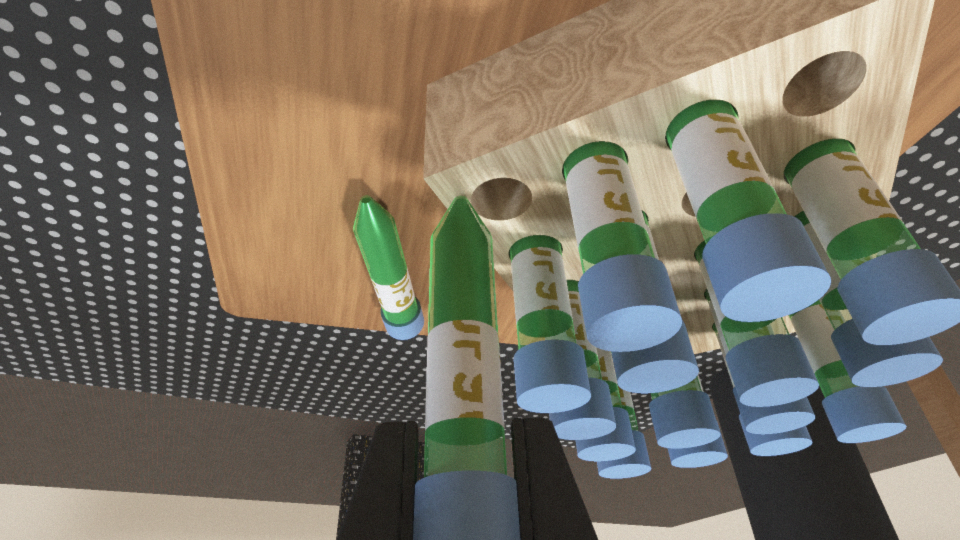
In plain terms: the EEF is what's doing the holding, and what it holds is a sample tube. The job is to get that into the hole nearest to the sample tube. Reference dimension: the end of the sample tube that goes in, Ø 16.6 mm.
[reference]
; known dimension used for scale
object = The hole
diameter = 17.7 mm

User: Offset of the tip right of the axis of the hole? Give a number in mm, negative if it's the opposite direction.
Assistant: -11.6
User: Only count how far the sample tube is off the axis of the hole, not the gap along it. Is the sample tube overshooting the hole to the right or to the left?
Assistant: left
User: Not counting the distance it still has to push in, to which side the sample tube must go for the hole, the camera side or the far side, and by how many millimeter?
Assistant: To the far side, 0.8 mm.
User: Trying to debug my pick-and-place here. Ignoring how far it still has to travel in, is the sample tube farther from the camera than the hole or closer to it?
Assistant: Closer
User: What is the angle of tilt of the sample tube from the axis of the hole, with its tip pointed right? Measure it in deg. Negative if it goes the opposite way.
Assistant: 0.0
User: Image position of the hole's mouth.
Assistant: (501, 200)
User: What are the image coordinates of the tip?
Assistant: (460, 200)
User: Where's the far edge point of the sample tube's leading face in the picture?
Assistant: (461, 205)
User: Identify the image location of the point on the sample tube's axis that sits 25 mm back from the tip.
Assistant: (462, 270)
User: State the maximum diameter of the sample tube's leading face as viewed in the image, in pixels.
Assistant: 14
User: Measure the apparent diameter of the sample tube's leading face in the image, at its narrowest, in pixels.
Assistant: 10
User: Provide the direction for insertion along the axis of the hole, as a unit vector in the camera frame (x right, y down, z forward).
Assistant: [-0.04, -0.81, 0.59]
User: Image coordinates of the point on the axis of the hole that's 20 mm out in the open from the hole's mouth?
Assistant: (505, 255)
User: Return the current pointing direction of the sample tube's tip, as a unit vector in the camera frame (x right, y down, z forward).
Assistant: [-0.03, -0.80, 0.60]
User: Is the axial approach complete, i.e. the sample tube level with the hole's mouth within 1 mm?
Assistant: Yes
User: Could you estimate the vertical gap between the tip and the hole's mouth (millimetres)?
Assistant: 0.2
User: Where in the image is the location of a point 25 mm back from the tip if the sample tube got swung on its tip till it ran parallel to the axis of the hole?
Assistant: (462, 271)
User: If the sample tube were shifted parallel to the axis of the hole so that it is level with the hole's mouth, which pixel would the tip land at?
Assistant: (460, 200)
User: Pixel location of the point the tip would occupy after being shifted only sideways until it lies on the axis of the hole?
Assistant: (501, 200)
